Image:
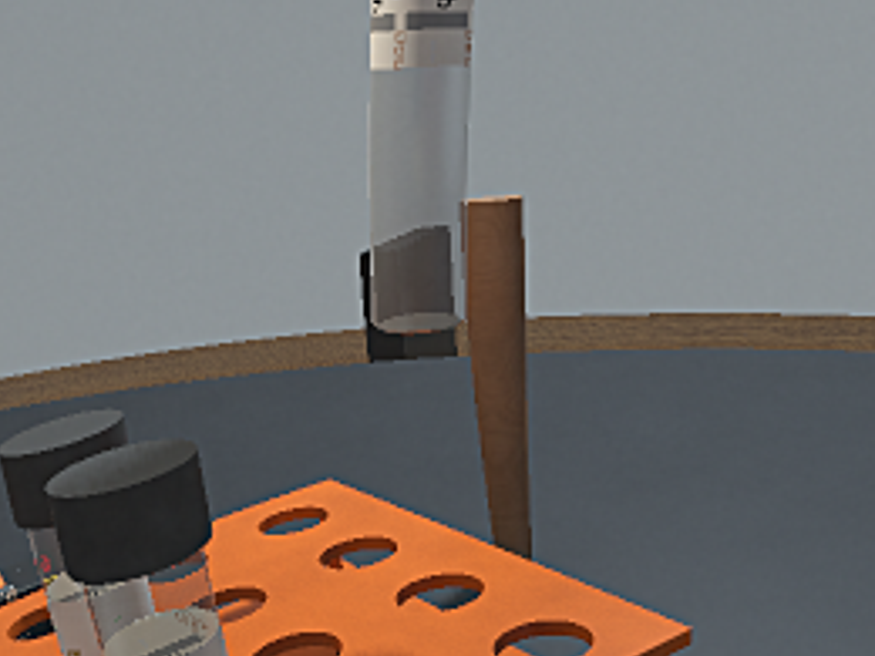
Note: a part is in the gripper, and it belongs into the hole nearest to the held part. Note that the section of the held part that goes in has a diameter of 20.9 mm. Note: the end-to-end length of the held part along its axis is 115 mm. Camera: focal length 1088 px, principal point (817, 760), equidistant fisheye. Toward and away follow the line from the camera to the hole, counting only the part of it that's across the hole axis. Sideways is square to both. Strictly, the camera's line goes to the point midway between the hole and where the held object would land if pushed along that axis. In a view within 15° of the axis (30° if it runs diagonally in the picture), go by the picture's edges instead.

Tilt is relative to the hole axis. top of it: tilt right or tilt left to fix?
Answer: left
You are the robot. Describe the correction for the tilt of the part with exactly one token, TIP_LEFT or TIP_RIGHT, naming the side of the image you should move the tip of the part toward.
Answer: TIP_RIGHT
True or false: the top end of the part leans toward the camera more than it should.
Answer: True
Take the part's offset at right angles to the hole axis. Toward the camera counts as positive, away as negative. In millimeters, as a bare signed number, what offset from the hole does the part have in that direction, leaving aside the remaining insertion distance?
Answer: -3.7
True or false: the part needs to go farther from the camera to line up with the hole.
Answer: False
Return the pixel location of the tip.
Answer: (419, 322)
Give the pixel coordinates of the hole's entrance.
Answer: (439, 592)
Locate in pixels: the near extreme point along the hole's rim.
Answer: (442, 611)
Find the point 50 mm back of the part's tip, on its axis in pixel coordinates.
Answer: (419, 98)
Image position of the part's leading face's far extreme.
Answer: (419, 313)
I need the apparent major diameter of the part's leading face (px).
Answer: 84 px
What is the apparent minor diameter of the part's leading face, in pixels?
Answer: 20 px
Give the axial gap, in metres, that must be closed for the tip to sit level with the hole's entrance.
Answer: 0.0642 m
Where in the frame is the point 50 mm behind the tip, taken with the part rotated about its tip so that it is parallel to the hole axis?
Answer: (408, 99)
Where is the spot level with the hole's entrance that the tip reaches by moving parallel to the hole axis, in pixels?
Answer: (446, 585)
